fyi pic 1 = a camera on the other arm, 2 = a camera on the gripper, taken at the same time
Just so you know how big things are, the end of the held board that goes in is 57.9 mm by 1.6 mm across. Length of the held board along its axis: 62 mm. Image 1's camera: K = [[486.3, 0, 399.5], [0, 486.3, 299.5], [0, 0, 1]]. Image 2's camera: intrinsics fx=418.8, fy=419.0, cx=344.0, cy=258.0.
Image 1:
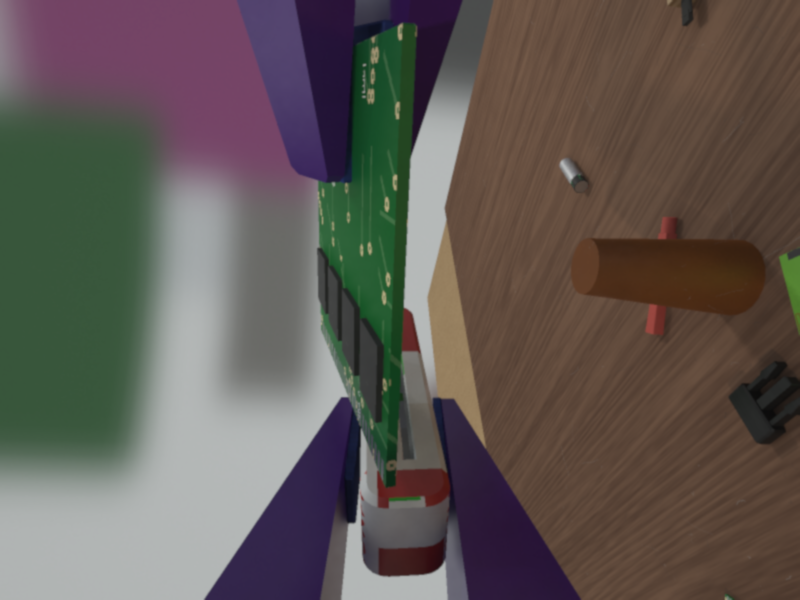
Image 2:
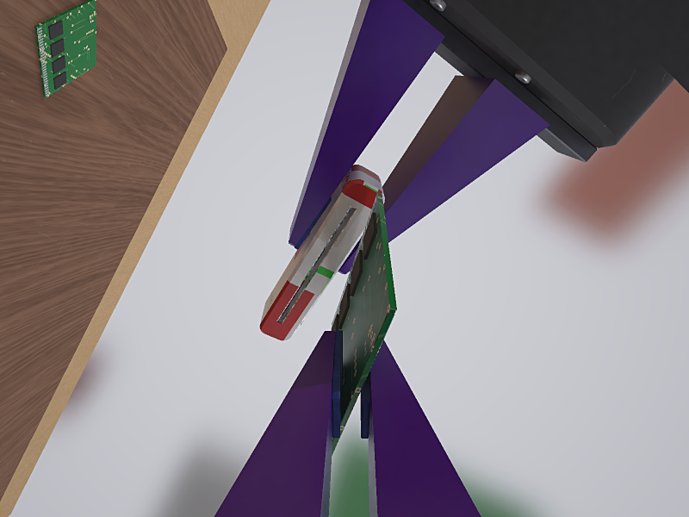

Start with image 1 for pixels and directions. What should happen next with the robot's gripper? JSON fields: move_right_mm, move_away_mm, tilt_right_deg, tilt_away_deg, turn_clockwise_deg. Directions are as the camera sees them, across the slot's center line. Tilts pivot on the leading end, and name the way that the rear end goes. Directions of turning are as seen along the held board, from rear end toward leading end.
{"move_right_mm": 10.8, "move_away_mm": 11.4, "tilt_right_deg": -2, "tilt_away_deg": -1, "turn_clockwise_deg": 14}
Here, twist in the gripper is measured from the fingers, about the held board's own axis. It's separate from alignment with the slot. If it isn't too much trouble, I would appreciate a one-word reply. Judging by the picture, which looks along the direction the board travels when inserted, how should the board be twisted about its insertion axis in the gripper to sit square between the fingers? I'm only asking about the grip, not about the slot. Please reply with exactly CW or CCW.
CCW
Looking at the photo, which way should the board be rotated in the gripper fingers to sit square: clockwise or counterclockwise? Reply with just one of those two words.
counterclockwise
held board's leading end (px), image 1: (348,388)
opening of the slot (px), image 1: (398,371)
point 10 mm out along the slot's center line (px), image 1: (399,332)
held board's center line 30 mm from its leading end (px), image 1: (349,245)
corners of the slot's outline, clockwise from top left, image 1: (389,319), (396,319), (414,455), (403,456)
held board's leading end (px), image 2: (354,264)
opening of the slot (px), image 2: (313,270)
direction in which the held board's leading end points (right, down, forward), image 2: [0.03, -0.52, 0.86]
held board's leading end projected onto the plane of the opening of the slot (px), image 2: (354,260)
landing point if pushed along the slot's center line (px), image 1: (349,401)
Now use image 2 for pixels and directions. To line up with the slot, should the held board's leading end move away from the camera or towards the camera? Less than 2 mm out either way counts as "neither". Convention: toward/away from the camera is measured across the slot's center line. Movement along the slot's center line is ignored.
away
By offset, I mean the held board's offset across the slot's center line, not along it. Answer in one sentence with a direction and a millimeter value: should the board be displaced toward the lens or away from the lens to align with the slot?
It should be displaced 4.7 mm away from the lens.
